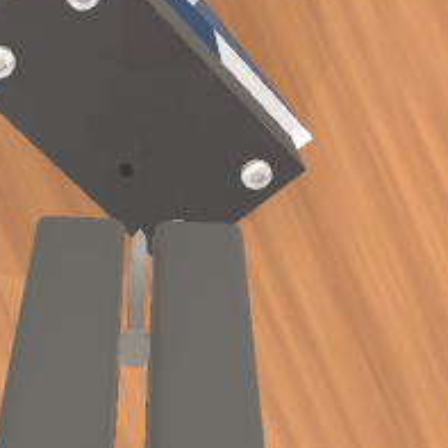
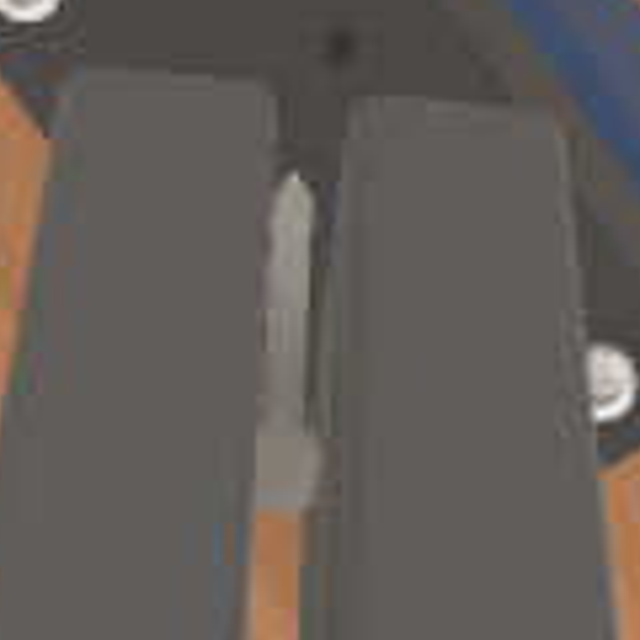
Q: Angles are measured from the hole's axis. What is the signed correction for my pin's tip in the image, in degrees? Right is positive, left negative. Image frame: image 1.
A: -7°

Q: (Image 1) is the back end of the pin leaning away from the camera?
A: no

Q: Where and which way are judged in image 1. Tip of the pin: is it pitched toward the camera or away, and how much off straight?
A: Away, 7°

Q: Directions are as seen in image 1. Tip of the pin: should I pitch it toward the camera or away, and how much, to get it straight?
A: Toward, 7°

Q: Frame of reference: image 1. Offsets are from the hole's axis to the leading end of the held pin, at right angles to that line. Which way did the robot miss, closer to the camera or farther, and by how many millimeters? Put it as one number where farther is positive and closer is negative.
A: -0.7 mm

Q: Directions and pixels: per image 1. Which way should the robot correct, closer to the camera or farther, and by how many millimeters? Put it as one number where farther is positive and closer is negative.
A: +0.7 mm

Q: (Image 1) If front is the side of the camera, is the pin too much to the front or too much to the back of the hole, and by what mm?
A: Too much to the front, 0.7 mm.
